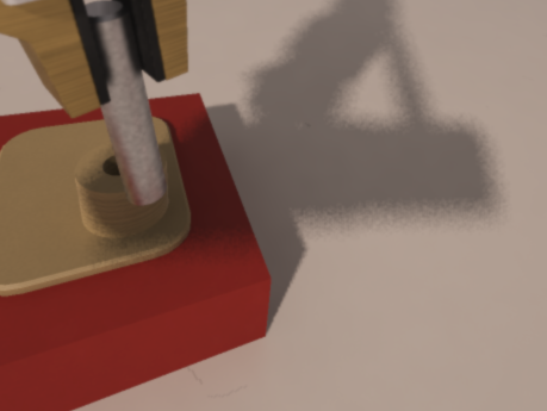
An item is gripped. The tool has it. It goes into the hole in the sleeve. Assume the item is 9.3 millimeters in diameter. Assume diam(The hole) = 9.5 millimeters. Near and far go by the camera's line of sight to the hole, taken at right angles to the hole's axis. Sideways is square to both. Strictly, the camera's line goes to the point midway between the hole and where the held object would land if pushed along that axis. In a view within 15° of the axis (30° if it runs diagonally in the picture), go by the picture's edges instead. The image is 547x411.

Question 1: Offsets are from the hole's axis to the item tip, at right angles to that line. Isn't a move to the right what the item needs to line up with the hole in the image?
No
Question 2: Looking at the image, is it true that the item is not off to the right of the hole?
No
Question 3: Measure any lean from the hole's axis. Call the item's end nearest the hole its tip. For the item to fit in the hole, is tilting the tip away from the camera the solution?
No
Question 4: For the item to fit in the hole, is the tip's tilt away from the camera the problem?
Yes
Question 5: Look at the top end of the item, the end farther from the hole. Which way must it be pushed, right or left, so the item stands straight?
Right
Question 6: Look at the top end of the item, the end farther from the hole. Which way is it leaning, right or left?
Left
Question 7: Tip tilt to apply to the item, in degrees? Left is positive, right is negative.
+7°
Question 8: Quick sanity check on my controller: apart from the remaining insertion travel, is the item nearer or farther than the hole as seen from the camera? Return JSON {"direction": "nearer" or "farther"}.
{"direction": "nearer"}
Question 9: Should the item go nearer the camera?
No
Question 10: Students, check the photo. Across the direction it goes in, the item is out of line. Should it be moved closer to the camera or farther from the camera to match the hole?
Farther
